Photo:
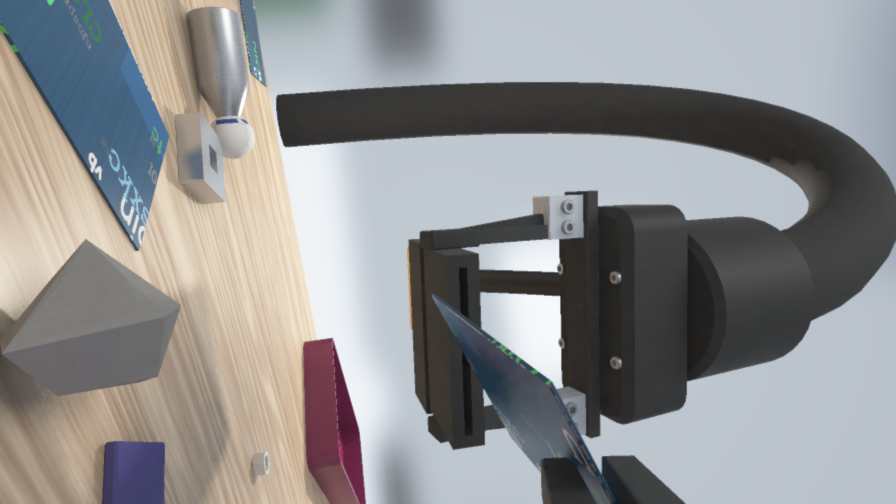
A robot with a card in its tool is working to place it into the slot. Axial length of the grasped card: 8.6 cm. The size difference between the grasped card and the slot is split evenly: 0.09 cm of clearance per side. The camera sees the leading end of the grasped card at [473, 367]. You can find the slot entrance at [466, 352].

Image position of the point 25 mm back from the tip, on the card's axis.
[499, 393]

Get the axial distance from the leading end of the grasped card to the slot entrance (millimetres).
7.4

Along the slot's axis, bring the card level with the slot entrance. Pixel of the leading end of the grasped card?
[466, 360]

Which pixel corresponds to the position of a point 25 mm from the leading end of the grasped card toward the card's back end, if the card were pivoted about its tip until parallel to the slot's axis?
[500, 394]

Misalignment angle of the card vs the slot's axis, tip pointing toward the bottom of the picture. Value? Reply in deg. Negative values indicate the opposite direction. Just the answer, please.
0.3

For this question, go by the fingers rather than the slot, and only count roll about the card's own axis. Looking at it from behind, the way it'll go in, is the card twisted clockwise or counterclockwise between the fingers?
counterclockwise

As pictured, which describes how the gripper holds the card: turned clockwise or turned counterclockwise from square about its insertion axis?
It's held turned counterclockwise from square.

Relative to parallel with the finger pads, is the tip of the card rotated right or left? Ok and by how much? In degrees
13.9° left

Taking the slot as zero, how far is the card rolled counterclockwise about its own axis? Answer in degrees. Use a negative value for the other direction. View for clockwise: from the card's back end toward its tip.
26.6

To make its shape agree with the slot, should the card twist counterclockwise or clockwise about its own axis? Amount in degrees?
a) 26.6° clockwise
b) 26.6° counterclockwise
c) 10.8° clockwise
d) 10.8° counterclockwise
a

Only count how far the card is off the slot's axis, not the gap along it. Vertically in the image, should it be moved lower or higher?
Higher

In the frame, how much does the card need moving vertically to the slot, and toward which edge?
2.5 mm, toward the top edge

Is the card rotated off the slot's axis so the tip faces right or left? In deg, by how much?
0.6° right
